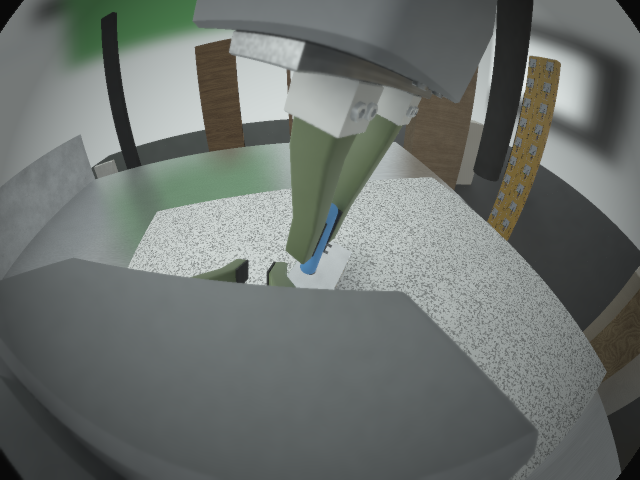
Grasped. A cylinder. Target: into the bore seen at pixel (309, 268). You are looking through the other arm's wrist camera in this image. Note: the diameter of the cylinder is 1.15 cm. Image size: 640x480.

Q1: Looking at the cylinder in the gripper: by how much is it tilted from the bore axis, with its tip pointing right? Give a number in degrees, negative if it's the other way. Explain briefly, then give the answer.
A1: Tip at (308,267)
10 mm back along its center line: (310,259)
If it were straight, that would be at (312,258)
The difference has a component of 0.7 px left
At about 1.52 px/mm, that's 0.7 / 1.52 = 0.5 mm
Its rear end leans asin(0.5 / 10) = 3° that way, so its tip points right
Answer: 3
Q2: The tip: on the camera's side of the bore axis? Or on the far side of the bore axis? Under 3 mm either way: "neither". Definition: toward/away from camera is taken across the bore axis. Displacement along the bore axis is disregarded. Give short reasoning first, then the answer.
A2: Tip at (308,267), bore at (309,268)
Gap along the axis ≈ 23.6 mm
Pushed straight in, it lands at (300,284)
Its miss has a component of 17.9 px towards the camera
Scale that way ≈ 1.01 px/mm
Offset = 17.9 / 1.01 = 17.7 mm
Answer: Camera's side
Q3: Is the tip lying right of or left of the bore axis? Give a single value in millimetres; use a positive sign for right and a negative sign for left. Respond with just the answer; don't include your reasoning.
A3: -1.2
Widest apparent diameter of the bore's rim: 15 px
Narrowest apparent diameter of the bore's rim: 12 px
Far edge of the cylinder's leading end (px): (311,260)
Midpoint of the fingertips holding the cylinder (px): (311,243)
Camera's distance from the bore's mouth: 19.4 cm
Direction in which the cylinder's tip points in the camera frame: [-0.20, 0.59, 0.78]
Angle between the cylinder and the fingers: 8°
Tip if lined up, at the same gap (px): (317,250)
